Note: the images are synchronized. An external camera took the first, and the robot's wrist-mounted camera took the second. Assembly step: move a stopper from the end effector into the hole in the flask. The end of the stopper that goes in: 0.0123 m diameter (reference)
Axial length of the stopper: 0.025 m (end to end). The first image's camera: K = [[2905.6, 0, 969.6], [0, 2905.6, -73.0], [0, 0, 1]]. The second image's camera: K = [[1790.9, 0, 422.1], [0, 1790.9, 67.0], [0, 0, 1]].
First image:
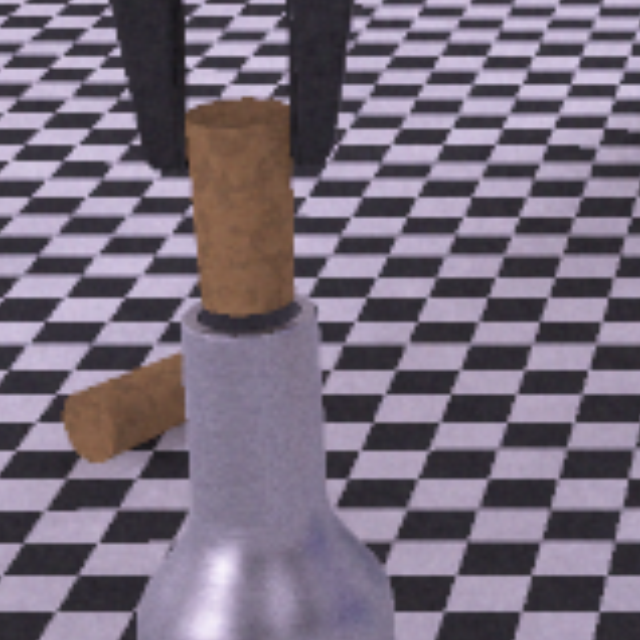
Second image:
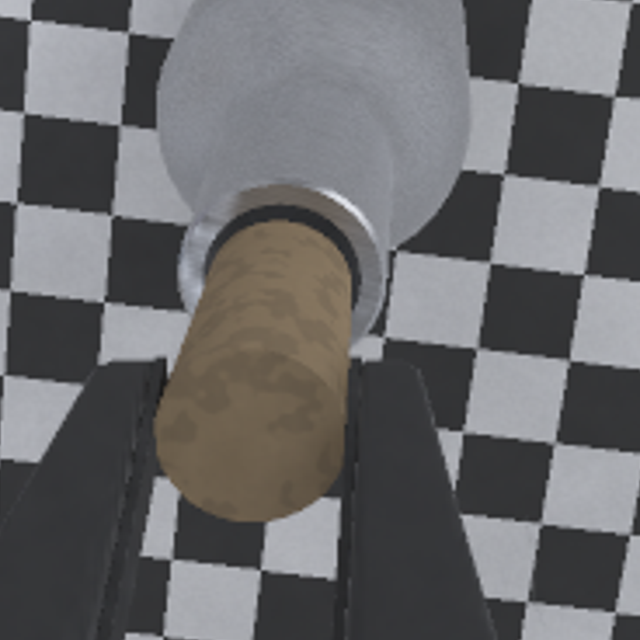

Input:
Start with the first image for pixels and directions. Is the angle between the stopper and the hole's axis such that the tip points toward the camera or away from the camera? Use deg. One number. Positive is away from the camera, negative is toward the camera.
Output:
0.0
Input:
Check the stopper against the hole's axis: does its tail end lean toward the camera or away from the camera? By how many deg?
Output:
0.0°
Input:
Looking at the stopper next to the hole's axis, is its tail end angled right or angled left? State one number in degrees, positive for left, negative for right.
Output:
0.0
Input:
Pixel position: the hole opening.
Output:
x=249, y=312
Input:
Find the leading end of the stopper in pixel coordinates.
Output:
x=248, y=298
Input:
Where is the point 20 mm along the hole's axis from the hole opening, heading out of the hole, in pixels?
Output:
x=240, y=163
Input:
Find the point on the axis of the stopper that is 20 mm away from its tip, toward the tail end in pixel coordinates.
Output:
x=240, y=149
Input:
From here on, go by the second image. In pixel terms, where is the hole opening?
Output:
x=282, y=278
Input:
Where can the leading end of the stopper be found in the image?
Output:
x=280, y=288
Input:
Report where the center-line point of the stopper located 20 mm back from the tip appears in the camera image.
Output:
x=257, y=404
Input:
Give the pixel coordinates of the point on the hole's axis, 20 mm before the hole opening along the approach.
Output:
x=259, y=391
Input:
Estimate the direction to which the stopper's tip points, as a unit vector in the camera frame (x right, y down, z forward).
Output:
[0.00, -0.29, 0.96]
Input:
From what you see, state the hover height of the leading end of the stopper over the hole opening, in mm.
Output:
2.0 mm
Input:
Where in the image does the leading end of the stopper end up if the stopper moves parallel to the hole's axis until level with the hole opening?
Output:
x=282, y=278
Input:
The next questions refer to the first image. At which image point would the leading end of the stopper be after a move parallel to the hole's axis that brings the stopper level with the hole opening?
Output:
x=249, y=312
